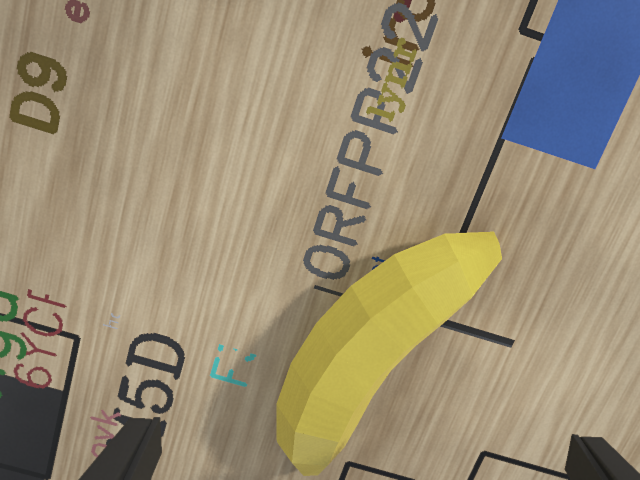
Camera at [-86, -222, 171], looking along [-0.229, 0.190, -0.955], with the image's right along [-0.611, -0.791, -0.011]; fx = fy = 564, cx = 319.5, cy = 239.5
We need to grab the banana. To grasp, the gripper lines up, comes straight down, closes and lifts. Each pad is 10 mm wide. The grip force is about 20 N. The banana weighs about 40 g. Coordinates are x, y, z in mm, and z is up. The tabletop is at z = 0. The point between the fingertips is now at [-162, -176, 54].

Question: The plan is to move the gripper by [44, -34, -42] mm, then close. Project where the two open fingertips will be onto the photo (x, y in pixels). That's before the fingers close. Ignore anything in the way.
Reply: [186, 177] and [532, 192]

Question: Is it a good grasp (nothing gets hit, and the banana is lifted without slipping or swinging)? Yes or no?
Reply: No
